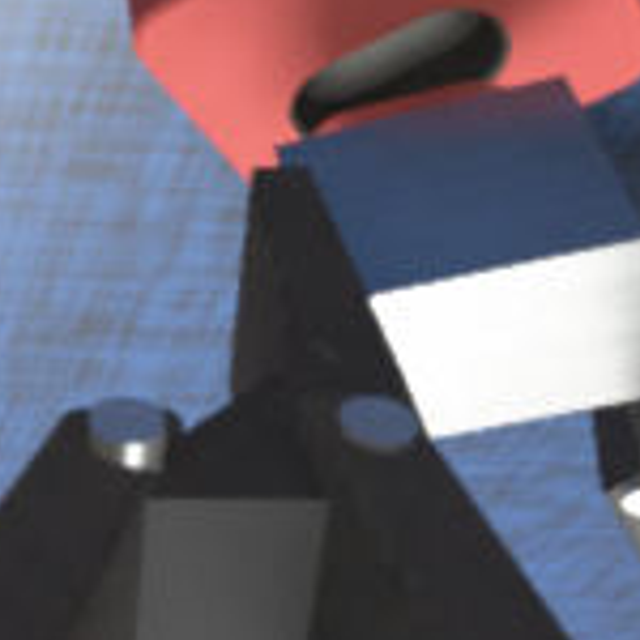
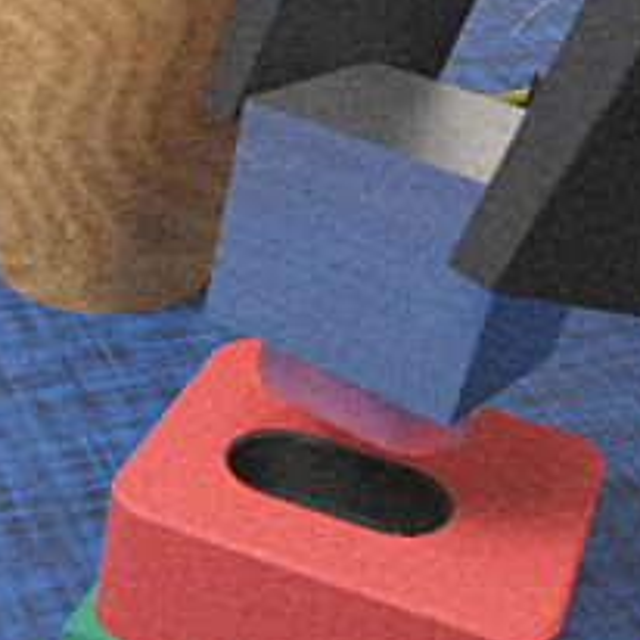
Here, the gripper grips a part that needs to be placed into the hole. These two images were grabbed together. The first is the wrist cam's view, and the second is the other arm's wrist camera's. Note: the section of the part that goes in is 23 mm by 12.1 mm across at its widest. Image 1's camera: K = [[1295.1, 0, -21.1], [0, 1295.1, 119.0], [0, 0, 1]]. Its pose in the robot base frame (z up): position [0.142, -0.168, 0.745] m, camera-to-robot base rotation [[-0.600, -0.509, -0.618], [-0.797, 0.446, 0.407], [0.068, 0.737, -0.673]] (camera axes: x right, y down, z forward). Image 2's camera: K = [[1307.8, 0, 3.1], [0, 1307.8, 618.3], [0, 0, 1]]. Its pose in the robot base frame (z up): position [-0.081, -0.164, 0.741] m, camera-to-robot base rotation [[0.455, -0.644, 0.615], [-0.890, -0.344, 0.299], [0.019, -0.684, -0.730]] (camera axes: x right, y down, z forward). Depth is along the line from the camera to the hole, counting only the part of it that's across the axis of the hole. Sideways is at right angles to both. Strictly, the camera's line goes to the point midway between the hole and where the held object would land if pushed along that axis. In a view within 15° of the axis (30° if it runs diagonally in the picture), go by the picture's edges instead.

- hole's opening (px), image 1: [397, 82]
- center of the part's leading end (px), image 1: [413, 137]
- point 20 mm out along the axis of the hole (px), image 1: [447, 218]
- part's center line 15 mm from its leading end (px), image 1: [449, 242]
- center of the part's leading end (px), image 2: [357, 403]
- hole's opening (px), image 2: [337, 480]
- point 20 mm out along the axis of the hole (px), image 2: [386, 309]
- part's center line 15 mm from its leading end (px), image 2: [397, 264]
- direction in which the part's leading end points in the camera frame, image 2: [-0.09, 0.77, 0.63]
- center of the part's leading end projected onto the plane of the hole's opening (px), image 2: [336, 475]
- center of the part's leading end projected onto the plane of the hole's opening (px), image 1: [392, 80]

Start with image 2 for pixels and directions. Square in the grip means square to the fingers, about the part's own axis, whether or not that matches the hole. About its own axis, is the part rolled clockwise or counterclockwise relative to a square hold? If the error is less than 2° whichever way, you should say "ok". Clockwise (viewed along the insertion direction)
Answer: counterclockwise

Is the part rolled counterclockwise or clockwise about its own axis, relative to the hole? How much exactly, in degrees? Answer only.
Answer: 16.7° clockwise

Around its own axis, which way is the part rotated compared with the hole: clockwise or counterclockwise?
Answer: clockwise

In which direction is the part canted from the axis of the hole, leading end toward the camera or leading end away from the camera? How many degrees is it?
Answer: 2.6° toward

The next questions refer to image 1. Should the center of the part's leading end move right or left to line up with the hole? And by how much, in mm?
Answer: 0.4 mm right

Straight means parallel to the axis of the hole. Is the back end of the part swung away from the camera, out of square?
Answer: No

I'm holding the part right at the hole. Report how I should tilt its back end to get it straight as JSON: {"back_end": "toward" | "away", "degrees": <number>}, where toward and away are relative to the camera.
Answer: {"back_end": "away", "degrees": 2.6}
